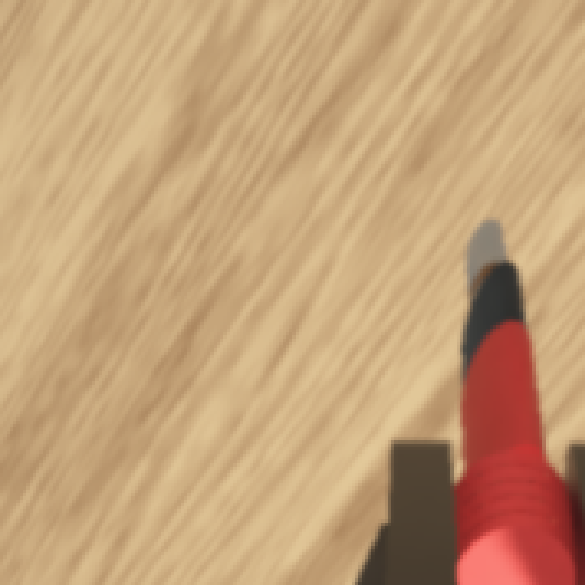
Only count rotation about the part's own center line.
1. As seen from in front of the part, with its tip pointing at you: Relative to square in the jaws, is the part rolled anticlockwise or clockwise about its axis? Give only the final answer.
anticlockwise

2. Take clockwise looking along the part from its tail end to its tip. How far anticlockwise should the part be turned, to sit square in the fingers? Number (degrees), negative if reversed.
15

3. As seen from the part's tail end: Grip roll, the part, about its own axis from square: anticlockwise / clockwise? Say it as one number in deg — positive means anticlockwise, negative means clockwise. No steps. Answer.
-15

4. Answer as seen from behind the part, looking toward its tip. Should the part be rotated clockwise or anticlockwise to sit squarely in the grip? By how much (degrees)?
15 deg anticlockwise
